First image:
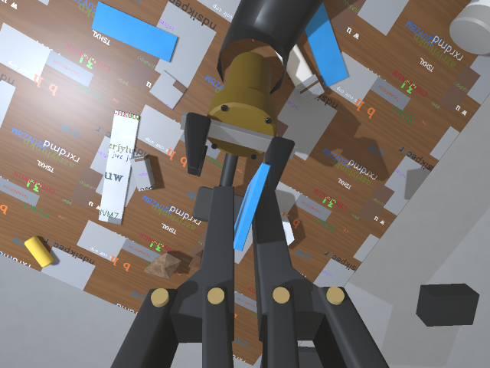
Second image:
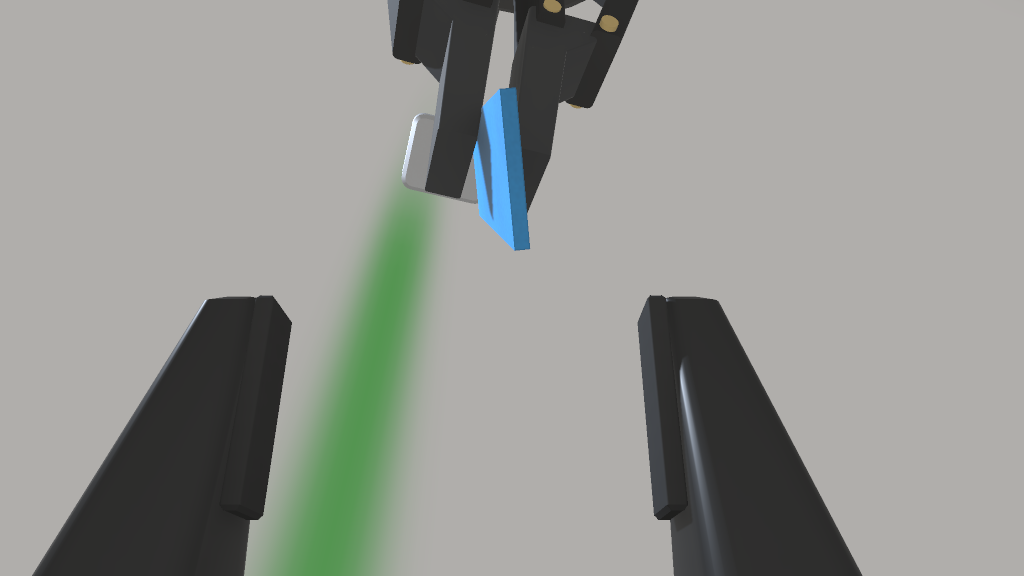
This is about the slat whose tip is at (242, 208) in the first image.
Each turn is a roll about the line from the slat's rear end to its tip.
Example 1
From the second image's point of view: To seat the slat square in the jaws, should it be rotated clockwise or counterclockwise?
clockwise
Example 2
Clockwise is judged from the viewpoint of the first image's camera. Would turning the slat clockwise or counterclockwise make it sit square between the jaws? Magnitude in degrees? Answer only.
19° counterclockwise
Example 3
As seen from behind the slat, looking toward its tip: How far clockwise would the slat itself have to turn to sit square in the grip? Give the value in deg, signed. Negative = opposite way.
-19
